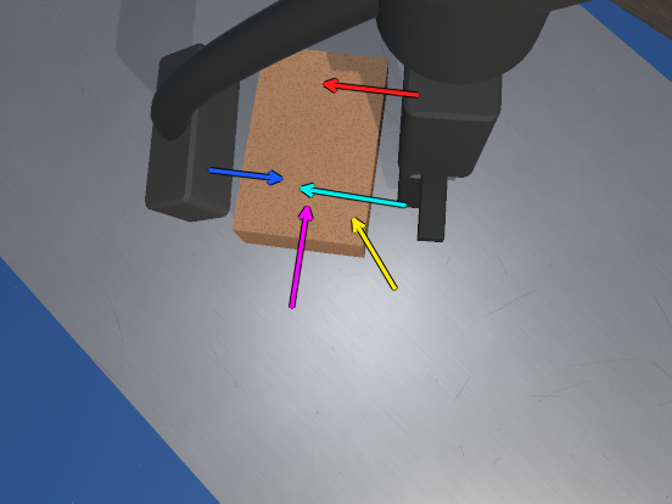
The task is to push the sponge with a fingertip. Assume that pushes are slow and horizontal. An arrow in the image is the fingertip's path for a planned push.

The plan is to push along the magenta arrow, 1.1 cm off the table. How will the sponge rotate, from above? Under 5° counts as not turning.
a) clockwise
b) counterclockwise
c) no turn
c
